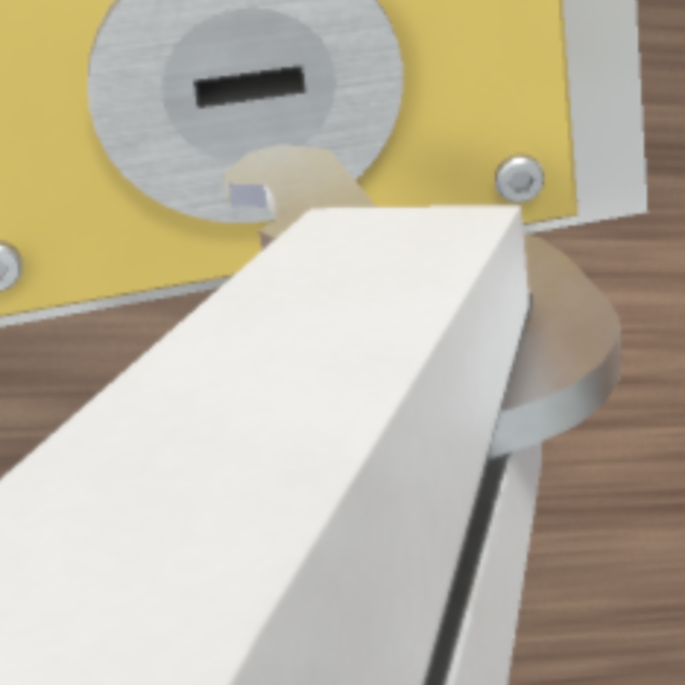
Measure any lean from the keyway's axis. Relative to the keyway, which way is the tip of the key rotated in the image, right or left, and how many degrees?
Left, 10 degrees
